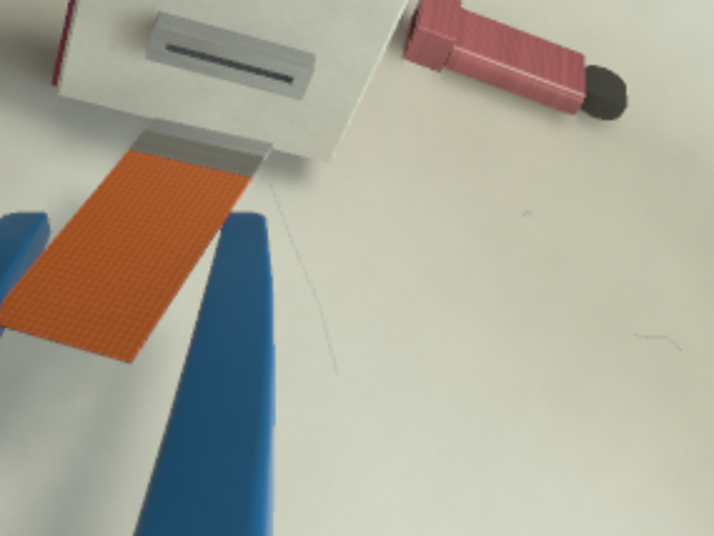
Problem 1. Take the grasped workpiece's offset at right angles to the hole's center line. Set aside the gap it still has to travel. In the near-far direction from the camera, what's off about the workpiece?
It's too far from the camera.
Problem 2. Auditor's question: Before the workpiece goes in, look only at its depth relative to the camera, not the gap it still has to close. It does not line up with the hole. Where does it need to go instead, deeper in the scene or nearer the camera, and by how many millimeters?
Nearer the camera, 4 mm
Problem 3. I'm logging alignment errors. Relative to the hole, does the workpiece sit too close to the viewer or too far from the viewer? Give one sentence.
It sits too far from the viewer.
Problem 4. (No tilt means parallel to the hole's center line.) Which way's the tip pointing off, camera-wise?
Away from the camera.
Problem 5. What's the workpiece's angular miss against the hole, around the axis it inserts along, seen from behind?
20 degrees counterclockwise
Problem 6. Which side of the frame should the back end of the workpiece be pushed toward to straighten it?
Right
